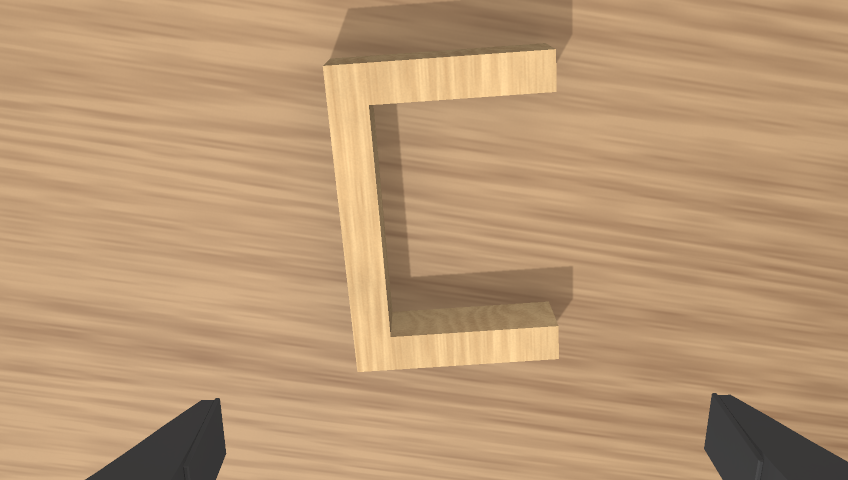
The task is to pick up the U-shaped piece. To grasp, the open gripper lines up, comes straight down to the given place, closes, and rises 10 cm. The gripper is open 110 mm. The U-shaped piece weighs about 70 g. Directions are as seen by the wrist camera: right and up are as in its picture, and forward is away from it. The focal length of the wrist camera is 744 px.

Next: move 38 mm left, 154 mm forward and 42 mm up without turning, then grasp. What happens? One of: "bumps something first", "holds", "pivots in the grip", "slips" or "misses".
holds

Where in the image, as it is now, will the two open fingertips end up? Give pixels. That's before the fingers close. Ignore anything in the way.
[230, 240] and [483, 238]

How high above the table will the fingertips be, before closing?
14 mm
